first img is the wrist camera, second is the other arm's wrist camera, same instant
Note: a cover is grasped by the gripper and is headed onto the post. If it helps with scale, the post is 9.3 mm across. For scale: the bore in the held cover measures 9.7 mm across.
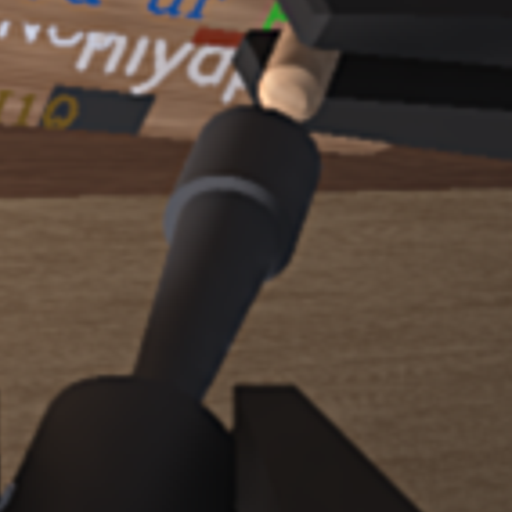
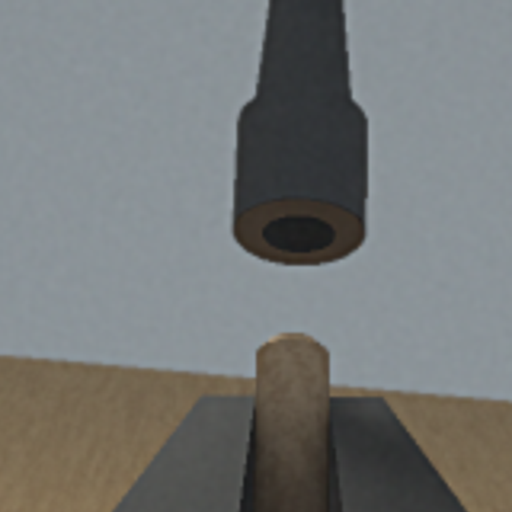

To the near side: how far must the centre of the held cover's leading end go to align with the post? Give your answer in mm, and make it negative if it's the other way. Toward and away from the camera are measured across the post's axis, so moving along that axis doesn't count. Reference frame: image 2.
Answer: 0.7

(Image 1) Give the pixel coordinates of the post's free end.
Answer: (287, 100)

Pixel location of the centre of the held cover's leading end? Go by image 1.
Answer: (258, 158)

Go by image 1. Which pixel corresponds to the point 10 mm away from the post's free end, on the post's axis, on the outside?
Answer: (271, 139)

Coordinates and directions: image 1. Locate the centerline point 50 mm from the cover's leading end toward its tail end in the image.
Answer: (161, 403)

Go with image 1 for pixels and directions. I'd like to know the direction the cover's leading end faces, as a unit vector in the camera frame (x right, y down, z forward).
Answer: [0.29, -0.68, 0.67]

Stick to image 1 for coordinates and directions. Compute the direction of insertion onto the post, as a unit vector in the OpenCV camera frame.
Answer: [0.31, -0.69, 0.65]

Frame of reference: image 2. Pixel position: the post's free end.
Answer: (292, 342)

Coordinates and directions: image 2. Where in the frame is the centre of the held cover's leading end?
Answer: (299, 234)

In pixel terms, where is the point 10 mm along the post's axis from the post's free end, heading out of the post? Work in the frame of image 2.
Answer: (293, 272)

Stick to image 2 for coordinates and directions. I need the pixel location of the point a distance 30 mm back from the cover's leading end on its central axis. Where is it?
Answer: (305, 46)

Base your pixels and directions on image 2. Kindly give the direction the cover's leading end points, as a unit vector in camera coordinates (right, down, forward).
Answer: [-0.04, 0.93, -0.37]

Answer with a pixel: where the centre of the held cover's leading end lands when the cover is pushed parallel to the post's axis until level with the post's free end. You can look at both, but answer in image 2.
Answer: (298, 344)

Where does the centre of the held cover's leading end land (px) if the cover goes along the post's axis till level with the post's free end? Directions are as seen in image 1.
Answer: (285, 94)
